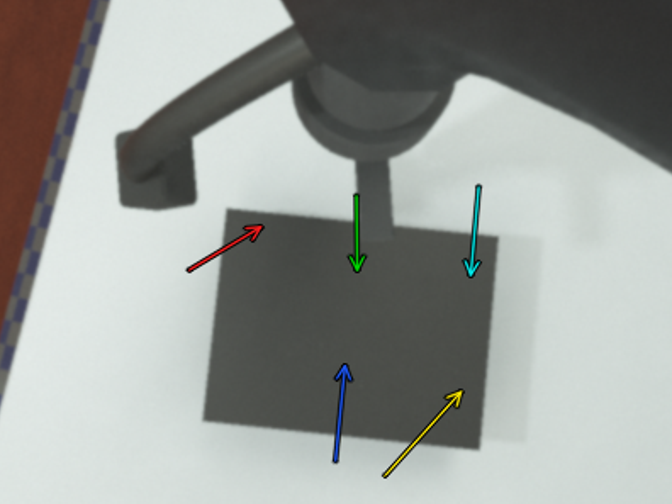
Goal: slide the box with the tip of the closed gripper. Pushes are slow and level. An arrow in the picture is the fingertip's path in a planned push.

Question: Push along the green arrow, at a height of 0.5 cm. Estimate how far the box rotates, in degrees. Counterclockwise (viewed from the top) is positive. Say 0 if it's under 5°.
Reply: 0
